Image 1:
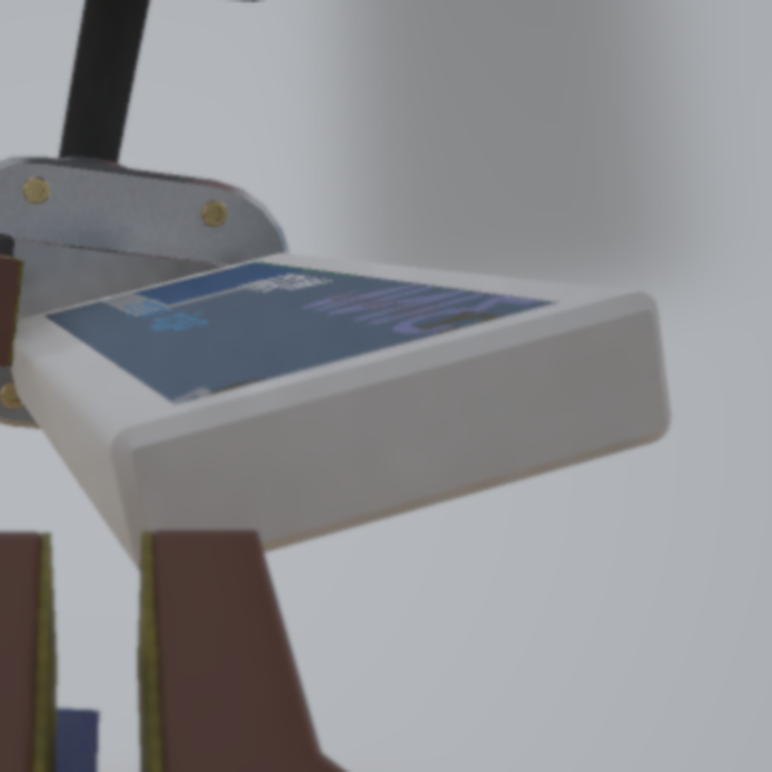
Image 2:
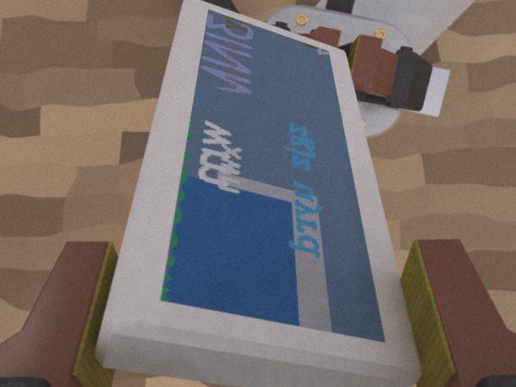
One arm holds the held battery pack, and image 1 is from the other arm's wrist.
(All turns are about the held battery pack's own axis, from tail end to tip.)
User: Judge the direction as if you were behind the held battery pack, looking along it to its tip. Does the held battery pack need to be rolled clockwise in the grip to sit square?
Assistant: no
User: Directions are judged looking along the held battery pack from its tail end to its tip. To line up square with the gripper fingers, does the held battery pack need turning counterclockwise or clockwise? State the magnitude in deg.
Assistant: counterclockwise, 20°
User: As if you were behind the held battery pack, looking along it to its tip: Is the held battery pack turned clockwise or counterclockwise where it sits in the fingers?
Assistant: clockwise
